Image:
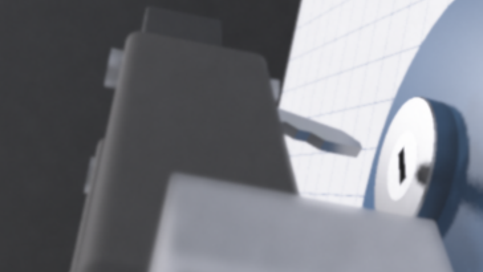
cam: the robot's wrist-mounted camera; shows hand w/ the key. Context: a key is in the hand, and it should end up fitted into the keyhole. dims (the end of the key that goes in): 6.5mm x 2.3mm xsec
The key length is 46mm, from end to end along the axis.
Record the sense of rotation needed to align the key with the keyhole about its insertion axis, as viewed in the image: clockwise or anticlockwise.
clockwise
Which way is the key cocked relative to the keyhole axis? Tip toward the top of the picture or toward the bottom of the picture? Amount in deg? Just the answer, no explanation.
down, 5°
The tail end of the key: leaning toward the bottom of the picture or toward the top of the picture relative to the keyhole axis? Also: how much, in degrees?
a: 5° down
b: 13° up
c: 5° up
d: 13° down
c
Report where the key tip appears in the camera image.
(358, 150)
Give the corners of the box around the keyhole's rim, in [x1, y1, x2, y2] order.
[397, 144, 406, 187]
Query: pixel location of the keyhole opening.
(402, 165)
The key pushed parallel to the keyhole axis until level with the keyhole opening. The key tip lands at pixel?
(398, 160)
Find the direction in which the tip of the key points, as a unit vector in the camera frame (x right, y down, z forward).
[0.91, 0.34, 0.23]
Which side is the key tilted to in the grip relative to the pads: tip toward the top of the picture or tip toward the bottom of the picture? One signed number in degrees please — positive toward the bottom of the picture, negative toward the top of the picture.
12
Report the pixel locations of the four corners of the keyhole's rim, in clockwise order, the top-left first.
(404, 144), (406, 178), (399, 187), (397, 153)
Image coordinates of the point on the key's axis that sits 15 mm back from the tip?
(284, 124)
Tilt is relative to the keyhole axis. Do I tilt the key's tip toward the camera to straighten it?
Yes.
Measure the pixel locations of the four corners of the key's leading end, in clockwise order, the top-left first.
(360, 142), (362, 148), (356, 158), (354, 152)
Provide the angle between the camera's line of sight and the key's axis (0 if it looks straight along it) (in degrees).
66°
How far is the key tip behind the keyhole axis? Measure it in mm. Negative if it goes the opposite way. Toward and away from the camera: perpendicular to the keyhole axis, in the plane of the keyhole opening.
2.6
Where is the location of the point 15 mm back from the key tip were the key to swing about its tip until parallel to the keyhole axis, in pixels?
(280, 130)
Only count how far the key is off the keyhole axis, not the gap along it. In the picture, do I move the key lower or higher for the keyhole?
Move it lower in the picture.
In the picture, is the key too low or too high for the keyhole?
It's too high in the picture.
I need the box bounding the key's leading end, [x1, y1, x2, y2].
[354, 142, 362, 158]
